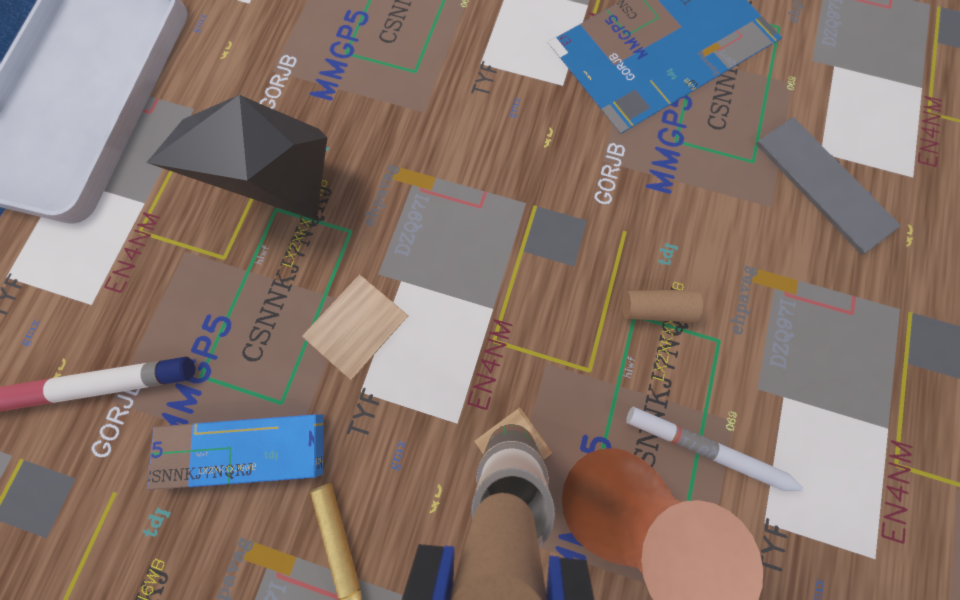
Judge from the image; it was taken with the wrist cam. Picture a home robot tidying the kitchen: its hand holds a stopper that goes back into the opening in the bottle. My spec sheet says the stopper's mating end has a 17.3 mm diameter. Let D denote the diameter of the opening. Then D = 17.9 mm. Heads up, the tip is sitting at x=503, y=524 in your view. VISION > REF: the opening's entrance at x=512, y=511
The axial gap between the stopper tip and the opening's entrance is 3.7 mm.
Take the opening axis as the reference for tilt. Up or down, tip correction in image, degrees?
Down 9°
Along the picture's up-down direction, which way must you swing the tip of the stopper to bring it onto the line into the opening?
Downward
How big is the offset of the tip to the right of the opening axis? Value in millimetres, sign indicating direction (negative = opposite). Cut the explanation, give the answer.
-2.4
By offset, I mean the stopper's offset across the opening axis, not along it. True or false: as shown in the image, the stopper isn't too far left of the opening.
False
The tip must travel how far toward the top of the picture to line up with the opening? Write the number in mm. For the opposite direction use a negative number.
+2.2
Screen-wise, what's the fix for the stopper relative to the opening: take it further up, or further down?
Take it further up on the screen.
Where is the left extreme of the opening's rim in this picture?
x=479, y=511
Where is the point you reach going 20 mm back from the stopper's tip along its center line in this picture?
x=500, y=567
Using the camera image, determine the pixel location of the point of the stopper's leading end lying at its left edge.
x=472, y=523
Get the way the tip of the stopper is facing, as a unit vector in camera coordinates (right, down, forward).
[0.08, 0.04, 1.00]
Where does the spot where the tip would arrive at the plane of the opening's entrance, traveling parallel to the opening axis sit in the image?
x=503, y=520
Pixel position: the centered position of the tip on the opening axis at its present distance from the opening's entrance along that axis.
x=512, y=515
